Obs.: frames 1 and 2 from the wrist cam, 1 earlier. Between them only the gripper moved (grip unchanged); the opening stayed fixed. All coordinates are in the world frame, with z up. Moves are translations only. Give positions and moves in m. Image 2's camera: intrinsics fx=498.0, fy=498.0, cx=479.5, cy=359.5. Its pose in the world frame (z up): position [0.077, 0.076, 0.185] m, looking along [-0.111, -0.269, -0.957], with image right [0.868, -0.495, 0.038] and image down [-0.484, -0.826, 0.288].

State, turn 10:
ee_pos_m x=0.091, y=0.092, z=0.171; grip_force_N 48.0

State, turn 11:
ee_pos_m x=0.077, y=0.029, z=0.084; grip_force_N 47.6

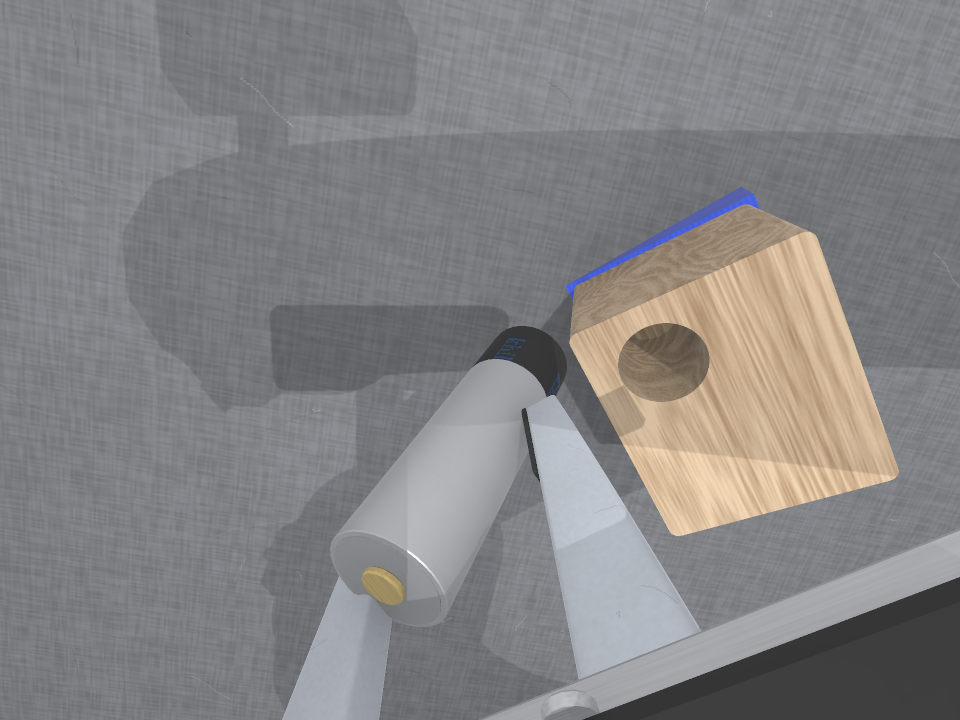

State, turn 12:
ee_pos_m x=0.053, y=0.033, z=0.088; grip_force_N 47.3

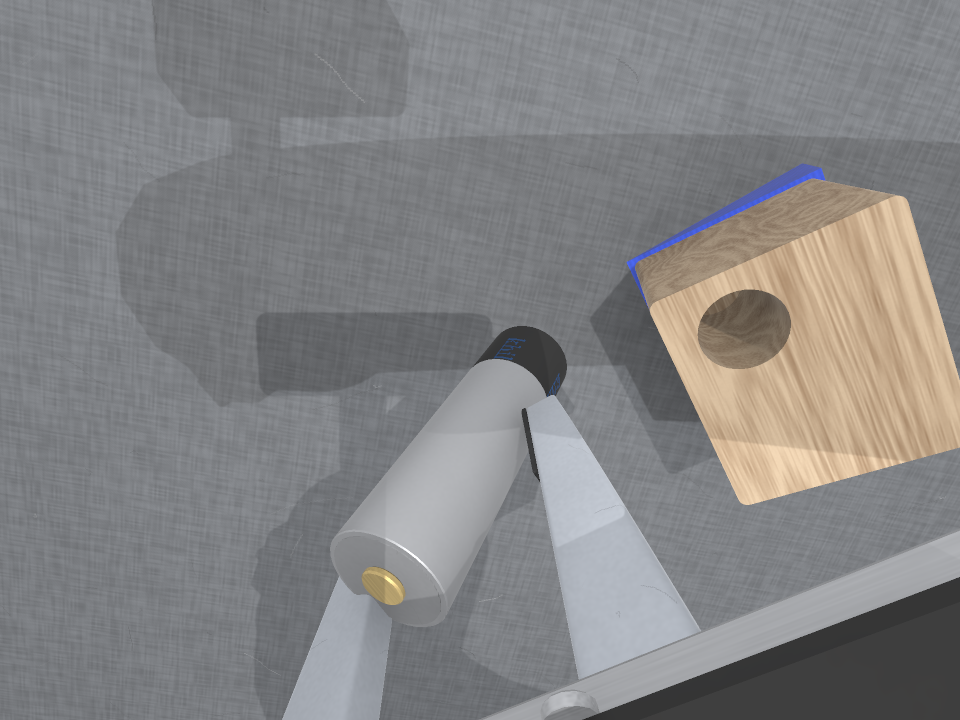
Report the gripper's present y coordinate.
0.033 m
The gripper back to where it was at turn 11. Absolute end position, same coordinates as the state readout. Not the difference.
x=0.077, y=0.029, z=0.084
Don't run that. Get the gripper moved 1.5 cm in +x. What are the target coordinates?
x=0.068, y=0.033, z=0.088
